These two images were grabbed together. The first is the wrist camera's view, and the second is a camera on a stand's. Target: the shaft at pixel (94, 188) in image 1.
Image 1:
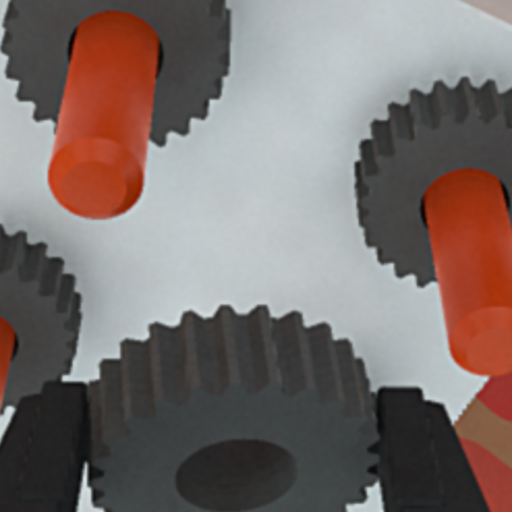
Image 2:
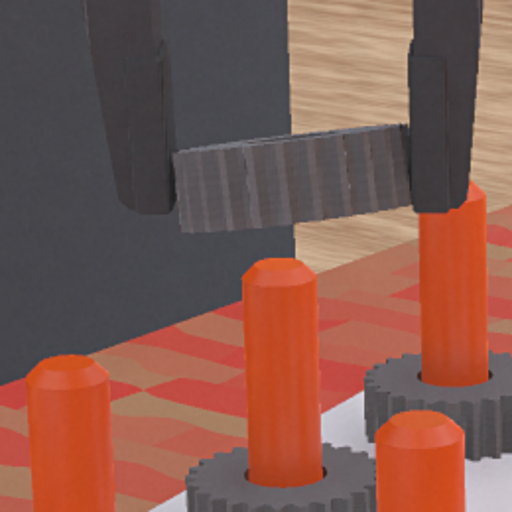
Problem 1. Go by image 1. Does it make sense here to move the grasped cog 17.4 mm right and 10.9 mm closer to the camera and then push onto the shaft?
No. That move goes the wrong way. Tilt the grasped cog's rear end 7° left and 10° closer to the camera, pivoting on its leading end. Shift the grasped cog 17.4 mm left and 10.9 mm closer to the camera. Then guide it straight on.
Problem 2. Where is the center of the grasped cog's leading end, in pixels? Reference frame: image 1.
[226, 400]
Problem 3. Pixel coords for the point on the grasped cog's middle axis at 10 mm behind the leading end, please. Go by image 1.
[236, 472]
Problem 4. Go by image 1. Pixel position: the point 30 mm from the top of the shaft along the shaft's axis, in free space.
[69, 343]
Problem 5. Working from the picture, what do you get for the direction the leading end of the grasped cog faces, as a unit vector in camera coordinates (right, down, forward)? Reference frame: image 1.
[-0.10, -0.74, 0.66]
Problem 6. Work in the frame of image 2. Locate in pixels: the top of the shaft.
[419, 419]
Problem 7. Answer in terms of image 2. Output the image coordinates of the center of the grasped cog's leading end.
[299, 216]
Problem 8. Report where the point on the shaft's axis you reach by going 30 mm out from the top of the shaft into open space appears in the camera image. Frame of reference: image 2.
[414, 197]
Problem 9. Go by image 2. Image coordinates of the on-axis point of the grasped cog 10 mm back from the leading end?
[290, 142]
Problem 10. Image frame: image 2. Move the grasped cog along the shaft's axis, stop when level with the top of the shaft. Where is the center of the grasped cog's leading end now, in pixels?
[304, 389]
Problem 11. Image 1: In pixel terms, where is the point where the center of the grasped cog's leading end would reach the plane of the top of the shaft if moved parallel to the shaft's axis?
[229, 274]
